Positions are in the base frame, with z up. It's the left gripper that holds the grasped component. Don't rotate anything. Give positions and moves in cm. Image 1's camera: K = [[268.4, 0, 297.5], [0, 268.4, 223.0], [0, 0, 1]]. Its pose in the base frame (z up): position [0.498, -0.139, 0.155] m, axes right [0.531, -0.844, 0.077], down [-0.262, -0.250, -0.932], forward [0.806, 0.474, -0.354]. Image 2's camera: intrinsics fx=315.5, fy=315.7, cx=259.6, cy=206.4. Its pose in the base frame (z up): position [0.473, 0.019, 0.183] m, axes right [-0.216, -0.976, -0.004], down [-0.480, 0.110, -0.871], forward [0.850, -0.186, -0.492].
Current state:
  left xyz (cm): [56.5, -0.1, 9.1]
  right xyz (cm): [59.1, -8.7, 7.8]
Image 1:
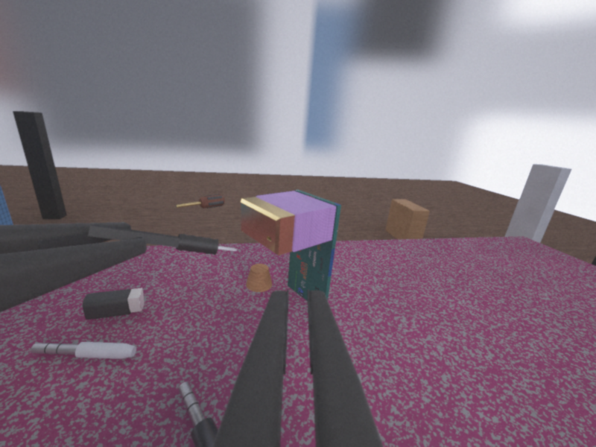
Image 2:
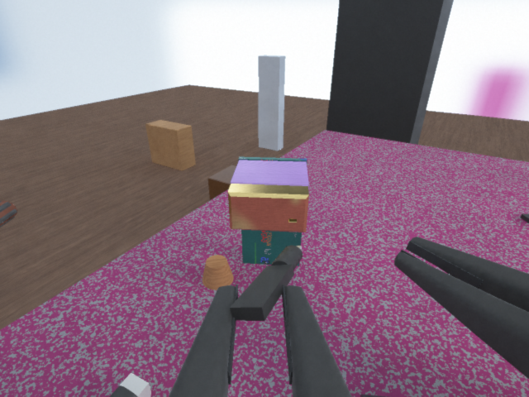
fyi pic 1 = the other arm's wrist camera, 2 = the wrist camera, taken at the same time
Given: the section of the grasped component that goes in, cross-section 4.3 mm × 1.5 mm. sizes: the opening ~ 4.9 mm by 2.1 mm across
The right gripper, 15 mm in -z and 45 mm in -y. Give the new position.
[59.1, -13.2, 6.3]
